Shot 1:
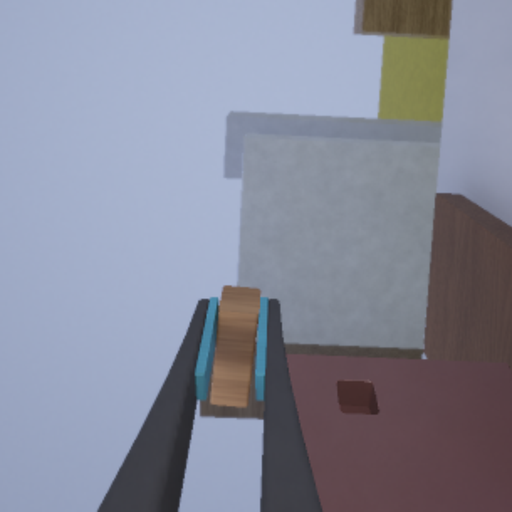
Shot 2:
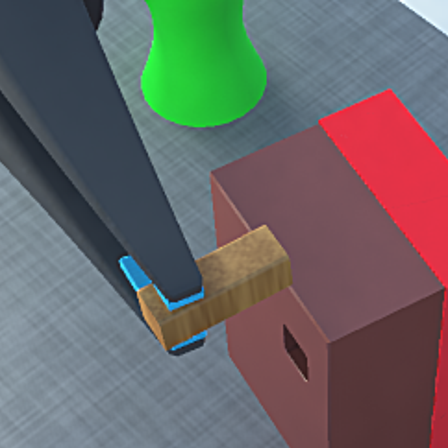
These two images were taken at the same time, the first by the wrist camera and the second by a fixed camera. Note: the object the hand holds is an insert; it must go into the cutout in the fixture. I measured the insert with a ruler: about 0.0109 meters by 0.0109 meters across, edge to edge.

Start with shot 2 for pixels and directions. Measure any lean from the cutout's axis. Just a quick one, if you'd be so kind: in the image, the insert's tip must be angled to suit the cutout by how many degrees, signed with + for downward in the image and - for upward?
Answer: +3°
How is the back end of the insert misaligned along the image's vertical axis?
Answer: Tilted down
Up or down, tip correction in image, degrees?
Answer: Down 3°
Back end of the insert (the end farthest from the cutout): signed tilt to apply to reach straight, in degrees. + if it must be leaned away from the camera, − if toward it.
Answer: -2°
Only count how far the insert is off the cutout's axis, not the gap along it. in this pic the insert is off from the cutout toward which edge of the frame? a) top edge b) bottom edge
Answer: a
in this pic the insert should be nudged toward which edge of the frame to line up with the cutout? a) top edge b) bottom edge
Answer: b
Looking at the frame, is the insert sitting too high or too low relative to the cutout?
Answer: Too high
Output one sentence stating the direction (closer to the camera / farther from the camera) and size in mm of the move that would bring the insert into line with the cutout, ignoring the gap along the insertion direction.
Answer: Move it 31.1 mm farther from the camera.
